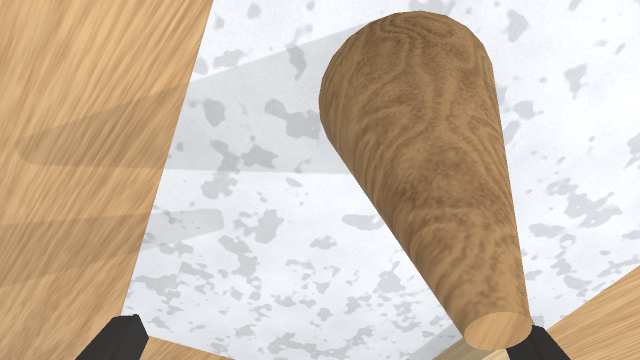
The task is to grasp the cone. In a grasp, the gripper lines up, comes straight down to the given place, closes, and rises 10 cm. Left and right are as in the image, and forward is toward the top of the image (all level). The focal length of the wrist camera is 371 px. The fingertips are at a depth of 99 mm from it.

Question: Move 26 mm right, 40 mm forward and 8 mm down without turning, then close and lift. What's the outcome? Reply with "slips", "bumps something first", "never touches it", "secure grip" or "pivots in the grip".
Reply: secure grip
